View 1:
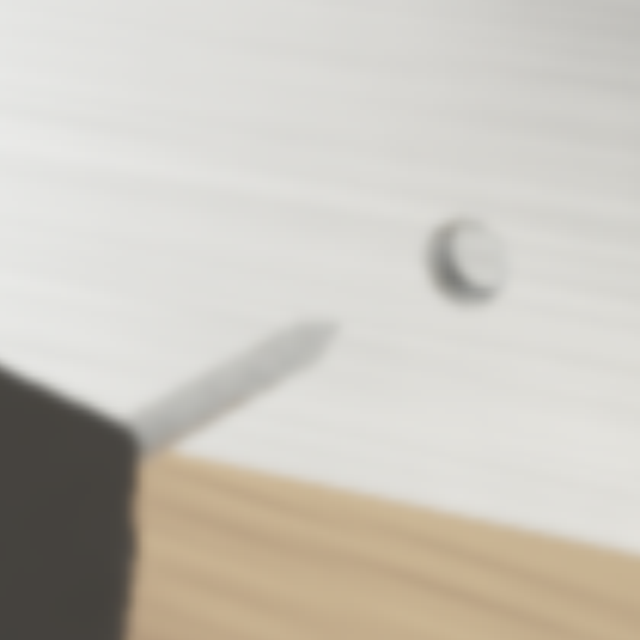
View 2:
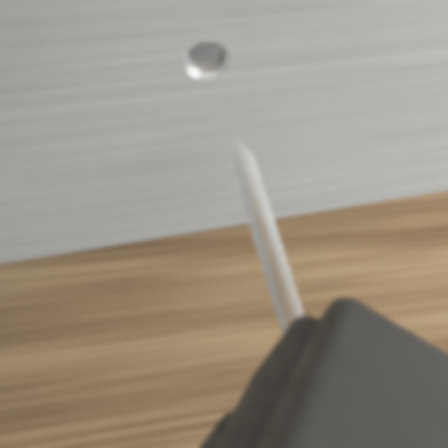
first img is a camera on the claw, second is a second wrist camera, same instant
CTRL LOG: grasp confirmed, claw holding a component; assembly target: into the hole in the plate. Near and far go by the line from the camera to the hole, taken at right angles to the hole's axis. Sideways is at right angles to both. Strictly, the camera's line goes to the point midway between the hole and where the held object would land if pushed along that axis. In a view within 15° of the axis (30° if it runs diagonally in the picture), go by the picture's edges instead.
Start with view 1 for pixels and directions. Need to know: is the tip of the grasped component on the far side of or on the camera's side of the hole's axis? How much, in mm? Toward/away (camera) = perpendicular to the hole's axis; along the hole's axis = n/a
far side, 0.2 mm
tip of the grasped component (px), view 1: x=337, y=325
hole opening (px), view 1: x=466, y=263
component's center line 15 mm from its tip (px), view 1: x=178, y=414
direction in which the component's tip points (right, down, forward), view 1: [0.41, -0.17, 0.90]
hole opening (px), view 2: x=207, y=60
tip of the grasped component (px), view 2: x=236, y=139
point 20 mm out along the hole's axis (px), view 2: x=242, y=173
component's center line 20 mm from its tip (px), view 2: x=276, y=272
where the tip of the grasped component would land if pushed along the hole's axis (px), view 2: x=211, y=62
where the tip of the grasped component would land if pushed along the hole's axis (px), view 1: x=459, y=256
